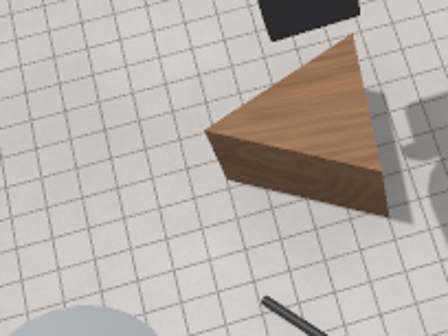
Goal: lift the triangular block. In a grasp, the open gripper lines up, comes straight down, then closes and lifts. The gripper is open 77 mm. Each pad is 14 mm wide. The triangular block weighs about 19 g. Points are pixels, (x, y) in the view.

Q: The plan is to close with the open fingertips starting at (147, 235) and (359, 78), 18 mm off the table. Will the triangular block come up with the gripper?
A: No
